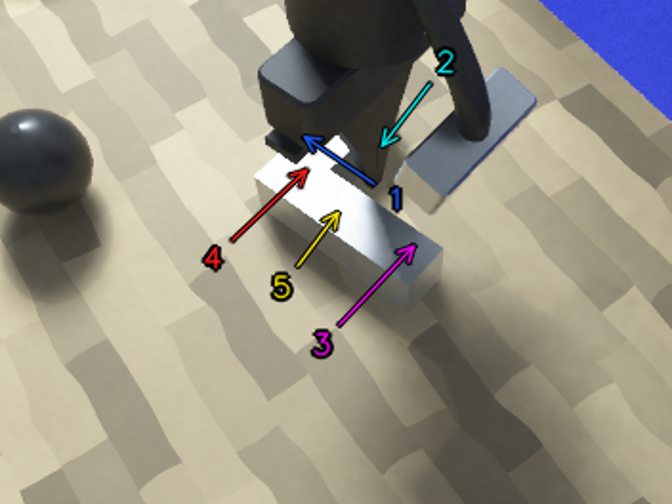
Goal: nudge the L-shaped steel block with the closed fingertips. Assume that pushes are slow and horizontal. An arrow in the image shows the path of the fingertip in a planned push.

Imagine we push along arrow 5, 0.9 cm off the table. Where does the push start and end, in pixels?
From (297, 266) to (337, 212)

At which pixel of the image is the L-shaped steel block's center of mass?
(347, 193)

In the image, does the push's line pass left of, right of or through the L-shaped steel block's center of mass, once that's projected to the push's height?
Through it

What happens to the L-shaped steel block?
It slides along with almost no turn.
